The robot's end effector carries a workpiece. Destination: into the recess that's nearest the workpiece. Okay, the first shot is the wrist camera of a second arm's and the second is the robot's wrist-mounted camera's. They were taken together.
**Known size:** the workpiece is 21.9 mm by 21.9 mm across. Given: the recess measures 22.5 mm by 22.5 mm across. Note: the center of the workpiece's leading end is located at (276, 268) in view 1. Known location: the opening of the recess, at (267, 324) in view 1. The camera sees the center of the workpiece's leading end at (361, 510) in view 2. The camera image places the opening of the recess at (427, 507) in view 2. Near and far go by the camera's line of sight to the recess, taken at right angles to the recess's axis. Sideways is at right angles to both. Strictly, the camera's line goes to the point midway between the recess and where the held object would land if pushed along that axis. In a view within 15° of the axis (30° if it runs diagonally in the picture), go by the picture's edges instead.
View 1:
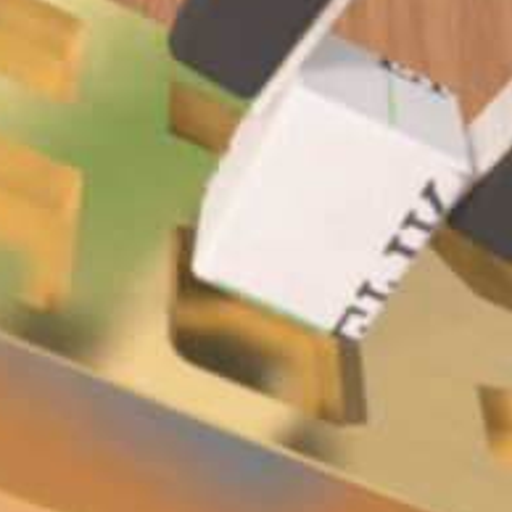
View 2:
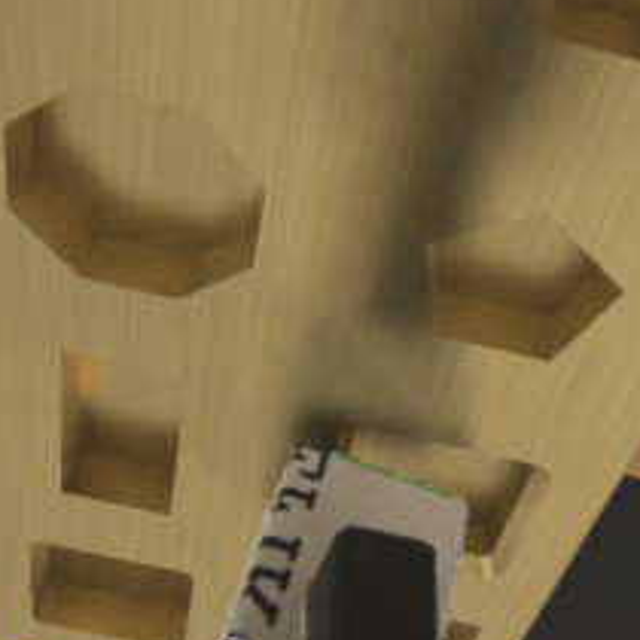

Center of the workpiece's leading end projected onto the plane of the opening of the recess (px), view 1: (265, 282)
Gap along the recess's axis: 2 mm
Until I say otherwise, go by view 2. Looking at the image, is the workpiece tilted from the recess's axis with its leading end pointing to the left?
No
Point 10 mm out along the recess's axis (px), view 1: (312, 264)
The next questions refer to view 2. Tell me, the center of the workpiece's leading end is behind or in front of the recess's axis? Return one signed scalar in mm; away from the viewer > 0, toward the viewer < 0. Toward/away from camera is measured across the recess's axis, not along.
-1
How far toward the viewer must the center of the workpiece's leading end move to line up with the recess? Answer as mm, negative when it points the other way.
-1
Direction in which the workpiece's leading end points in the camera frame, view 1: [-0.39, 0.72, 0.58]
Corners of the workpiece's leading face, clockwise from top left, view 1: (206, 197), (348, 261), (351, 345), (195, 276)
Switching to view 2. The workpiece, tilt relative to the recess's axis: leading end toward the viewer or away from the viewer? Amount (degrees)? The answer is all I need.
Toward, 2°
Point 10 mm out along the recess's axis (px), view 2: (419, 578)
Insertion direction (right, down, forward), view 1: [-0.43, 0.64, 0.64]
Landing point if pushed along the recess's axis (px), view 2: (364, 493)
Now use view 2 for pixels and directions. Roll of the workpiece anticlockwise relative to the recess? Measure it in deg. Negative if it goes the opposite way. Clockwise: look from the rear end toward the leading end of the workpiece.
-6
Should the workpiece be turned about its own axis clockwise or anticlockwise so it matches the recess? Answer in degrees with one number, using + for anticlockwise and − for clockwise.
6
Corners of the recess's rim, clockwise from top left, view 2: (357, 435), (538, 476), (488, 571), (326, 536)
